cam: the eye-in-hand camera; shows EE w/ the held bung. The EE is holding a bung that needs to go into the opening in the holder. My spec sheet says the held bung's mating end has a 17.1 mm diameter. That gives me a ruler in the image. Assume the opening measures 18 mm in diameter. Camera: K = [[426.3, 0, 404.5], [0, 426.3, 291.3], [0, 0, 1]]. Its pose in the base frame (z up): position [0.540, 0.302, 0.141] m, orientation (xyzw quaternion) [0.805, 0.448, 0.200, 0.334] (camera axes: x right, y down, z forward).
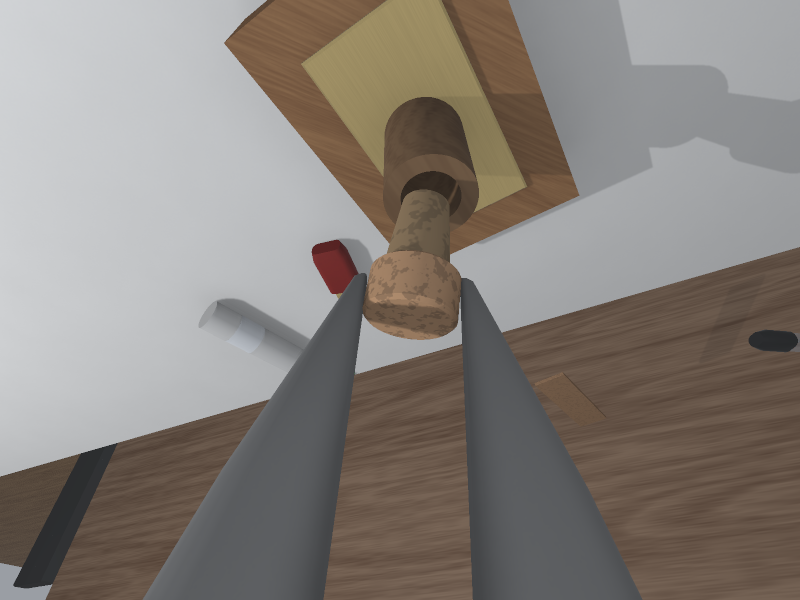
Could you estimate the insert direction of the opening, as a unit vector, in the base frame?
[0.00, 0.00, -1.00]
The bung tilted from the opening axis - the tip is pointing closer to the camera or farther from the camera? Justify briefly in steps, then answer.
If it were straight, the bung would be seen about 35° from end-on
It's seen about 49° from end-on
Its tail end leans 49 - 35 = 14° farther from the camera, so its tip points closer to the camera
Answer: closer
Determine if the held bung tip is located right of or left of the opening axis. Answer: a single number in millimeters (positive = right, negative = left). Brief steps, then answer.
Tip at (425, 206), opening at (430, 198)
Gap along the axis ≈ 3.6 mm
Pushed straight in, it lands at (425, 199)
Its miss has a component of 5.8 px left
Scale that way ≈ 3.4 px/mm
Offset = 5.8 / 3.4 = 1.7 mm
Answer: -1.7
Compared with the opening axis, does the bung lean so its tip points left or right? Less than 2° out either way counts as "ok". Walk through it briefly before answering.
Tip at (425, 206)
30 mm back along its center line: (412, 295)
If it were straight, that would be at (433, 278)
The difference has a component of 22.7 px left
At about 4.04 px/mm, that's 22.7 / 4.04 = 5.6 mm
Its tail end leans asin(5.6 / 30) = 11° that way, so its tip points right
Answer: right
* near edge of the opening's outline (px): (428, 171)
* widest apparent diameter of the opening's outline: 61 px
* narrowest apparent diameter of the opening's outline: 52 px
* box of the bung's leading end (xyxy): [402, 189, 449, 221]
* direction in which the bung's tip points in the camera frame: [0.14, -0.86, 0.49]
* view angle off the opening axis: 34°
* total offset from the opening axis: 1.7 mm
